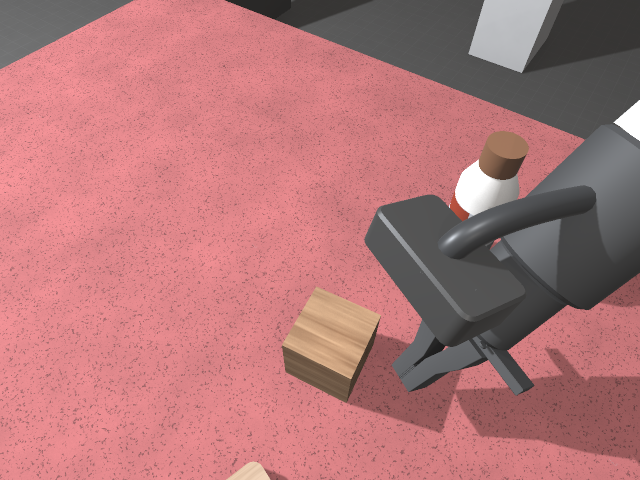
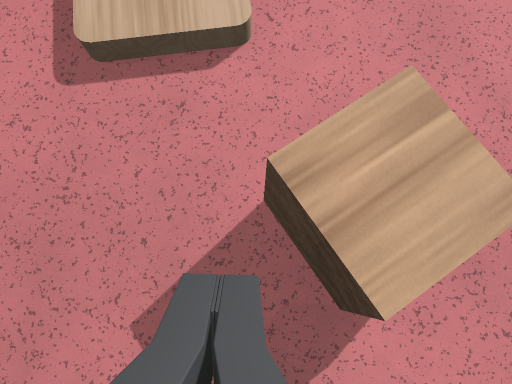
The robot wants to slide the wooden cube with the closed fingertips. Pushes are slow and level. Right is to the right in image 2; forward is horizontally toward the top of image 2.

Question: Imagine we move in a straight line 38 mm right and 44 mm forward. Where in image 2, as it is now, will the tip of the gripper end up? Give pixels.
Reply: (341, 162)

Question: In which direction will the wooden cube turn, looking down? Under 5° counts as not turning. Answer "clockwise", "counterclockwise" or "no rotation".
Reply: clockwise

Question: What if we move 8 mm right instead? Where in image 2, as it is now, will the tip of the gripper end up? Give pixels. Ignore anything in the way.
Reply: (248, 306)

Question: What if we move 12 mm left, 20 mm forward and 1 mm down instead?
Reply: (183, 238)

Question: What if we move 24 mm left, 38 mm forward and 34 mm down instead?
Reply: (171, 204)

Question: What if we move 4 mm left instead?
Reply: (206, 306)

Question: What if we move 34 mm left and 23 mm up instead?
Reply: (66, 311)
